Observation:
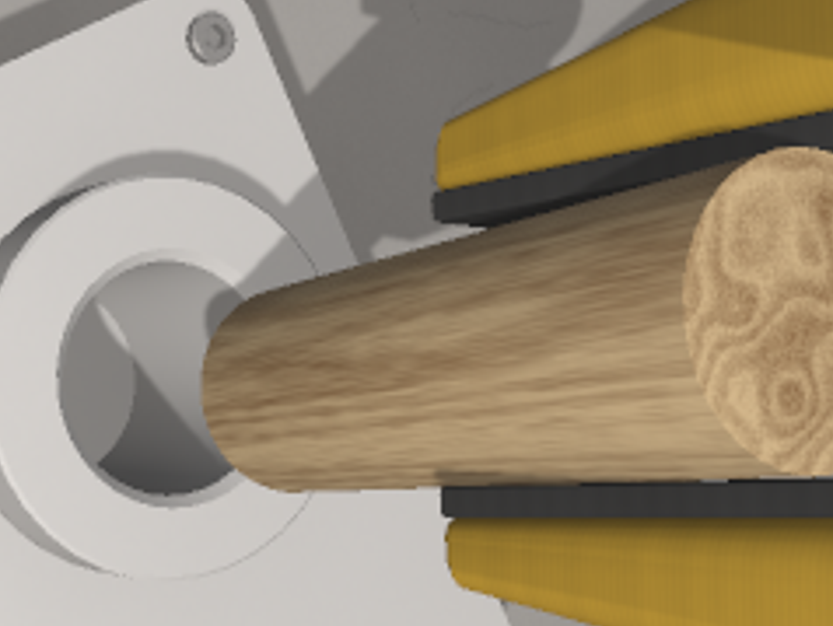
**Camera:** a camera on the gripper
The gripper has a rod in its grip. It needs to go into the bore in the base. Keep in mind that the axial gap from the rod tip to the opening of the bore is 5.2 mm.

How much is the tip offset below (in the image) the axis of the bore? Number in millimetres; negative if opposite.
1.2

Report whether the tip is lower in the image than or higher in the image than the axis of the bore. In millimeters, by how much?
Lower, 1.2 mm
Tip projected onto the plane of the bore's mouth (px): [262, 390]
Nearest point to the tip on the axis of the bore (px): [205, 377]
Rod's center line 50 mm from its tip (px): [702, 328]
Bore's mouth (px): [176, 378]

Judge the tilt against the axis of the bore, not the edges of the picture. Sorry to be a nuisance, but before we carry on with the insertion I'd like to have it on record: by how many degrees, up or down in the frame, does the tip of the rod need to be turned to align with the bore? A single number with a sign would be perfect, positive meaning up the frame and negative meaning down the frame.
+3.8°
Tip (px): [293, 390]

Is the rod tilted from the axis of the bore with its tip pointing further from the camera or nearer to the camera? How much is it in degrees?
Further, 3.4°

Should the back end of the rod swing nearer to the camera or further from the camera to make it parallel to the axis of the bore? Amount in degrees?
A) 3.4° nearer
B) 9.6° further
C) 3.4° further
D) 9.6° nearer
C

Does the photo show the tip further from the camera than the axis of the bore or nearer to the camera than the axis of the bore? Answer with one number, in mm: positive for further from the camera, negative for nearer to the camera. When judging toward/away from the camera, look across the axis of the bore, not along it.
8.5
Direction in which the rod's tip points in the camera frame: [-0.43, 0.02, 0.90]
